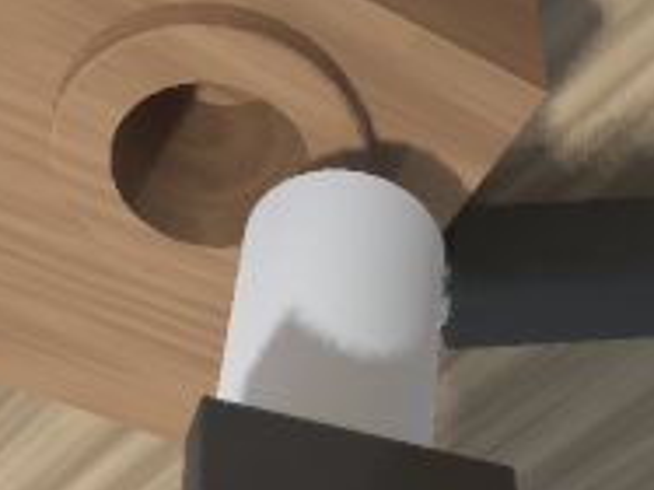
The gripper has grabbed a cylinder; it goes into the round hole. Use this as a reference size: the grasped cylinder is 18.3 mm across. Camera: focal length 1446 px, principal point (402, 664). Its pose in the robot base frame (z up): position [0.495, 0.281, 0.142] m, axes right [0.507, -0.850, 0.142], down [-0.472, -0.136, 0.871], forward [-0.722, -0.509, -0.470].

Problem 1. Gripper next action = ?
Swing the cylinder's back end 5° right, pivoting on its tip. Move the cylinder 12.4 mm left and 2.3 mm closer to the camera. Then slide it straight in.

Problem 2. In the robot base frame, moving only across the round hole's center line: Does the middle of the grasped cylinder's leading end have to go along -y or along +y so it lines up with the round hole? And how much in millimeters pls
+y, 12.0 mm

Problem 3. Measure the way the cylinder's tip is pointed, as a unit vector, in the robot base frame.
[0.04, -0.21, -0.98]

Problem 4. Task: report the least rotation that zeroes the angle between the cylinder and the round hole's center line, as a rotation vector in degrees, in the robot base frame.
[5, 2, 0]

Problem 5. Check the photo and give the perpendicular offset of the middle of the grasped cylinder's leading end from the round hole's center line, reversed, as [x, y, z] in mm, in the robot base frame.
[-3.2, 12.0, -1.6]
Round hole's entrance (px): (211, 170)
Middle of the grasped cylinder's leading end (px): (344, 252)
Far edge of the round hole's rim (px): (213, 247)
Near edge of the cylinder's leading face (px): (350, 170)
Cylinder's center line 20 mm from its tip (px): (325, 415)
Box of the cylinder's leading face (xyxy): [245, 170, 443, 325]
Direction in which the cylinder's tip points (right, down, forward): [0.06, -0.84, 0.53]
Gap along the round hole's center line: 7.5 mm
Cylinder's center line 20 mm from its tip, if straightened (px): (346, 416)
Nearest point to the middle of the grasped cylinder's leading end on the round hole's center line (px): (208, 225)
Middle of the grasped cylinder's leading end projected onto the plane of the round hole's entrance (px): (343, 196)
